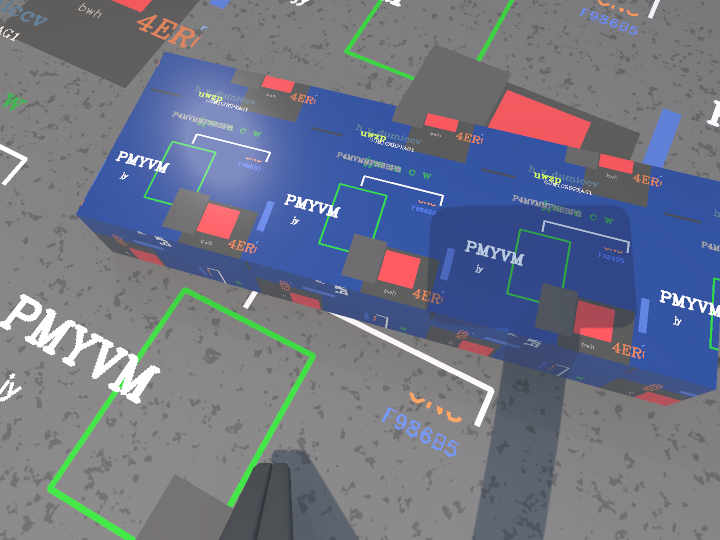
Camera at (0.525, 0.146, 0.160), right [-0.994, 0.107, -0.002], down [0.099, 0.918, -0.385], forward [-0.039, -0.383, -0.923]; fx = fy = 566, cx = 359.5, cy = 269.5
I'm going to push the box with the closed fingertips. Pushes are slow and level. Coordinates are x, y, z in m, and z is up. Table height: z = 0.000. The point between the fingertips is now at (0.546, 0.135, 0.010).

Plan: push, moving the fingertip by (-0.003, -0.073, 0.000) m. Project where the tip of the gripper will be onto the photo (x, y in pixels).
(270, 212)

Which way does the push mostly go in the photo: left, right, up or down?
up

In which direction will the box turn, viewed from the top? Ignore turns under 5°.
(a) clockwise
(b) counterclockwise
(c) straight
a

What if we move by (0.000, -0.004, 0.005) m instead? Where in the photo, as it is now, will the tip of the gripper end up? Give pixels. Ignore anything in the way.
(269, 450)
